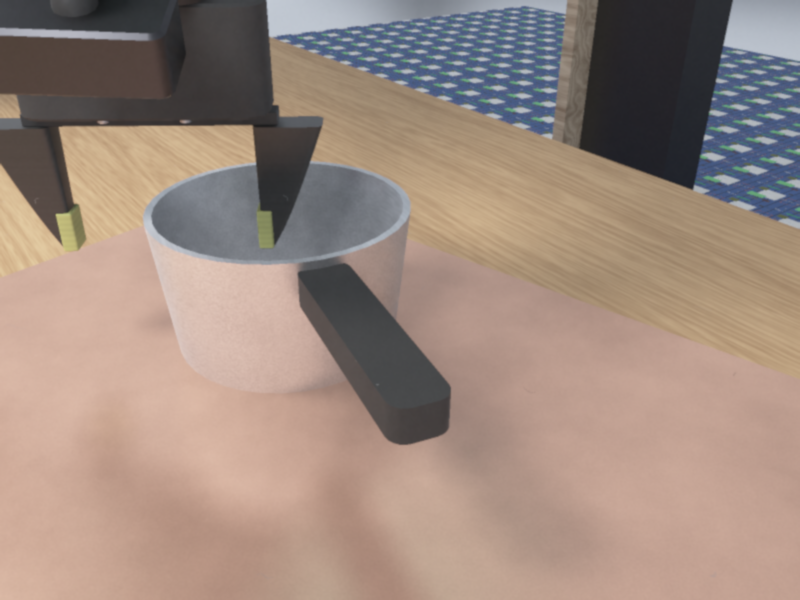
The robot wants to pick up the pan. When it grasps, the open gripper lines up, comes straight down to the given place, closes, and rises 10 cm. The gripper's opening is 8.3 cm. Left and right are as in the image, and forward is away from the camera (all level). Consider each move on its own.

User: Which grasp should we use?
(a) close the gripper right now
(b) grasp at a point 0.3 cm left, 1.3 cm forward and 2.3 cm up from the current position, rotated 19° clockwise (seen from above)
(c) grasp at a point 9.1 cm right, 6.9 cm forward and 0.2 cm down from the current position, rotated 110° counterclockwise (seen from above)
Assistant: (a)

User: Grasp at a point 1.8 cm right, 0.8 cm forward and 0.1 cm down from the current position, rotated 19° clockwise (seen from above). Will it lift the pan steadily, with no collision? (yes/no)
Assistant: yes

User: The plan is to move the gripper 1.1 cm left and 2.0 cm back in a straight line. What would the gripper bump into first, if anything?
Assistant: Nothing

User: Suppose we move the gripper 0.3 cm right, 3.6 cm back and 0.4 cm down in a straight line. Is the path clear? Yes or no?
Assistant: Yes
